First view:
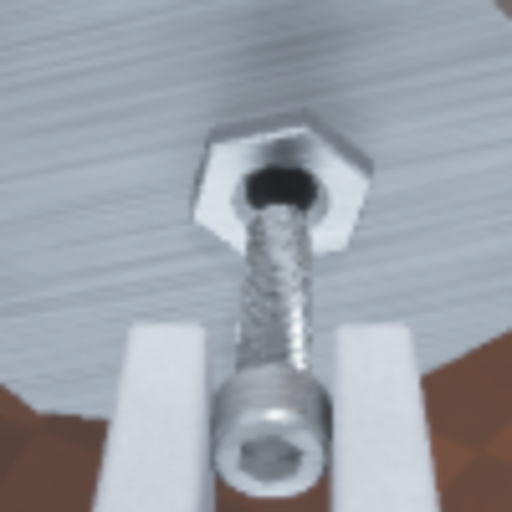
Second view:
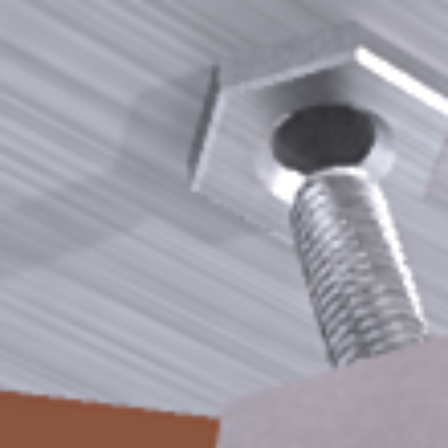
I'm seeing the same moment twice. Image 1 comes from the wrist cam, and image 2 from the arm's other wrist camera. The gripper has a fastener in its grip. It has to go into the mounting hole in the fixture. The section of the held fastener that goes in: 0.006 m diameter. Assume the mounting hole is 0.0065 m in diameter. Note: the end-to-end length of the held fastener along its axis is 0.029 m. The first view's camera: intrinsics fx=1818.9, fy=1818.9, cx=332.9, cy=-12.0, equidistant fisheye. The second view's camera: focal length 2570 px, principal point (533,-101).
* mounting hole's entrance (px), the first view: (280,201)
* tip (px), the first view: (279,230)
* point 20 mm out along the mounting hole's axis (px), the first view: (275,365)
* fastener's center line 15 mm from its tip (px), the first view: (274,341)
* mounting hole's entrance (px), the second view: (325,154)
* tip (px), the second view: (333,201)
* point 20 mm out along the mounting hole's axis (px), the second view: (367,414)
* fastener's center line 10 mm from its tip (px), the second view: (370,320)
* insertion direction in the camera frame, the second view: [-0.18, -0.65, 0.74]
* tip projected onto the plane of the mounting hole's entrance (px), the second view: (325,154)
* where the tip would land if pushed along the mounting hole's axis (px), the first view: (280,201)
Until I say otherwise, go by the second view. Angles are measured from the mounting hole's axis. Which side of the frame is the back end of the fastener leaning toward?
Right
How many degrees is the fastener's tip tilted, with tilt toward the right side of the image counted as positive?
-6°
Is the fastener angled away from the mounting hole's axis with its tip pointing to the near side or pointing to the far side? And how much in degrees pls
3° to the far side
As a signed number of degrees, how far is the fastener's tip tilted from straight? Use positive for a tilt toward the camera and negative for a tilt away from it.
-3°
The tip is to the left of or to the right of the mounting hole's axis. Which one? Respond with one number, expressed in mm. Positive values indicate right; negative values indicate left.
0.0
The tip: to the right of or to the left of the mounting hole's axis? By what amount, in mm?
0.0 mm
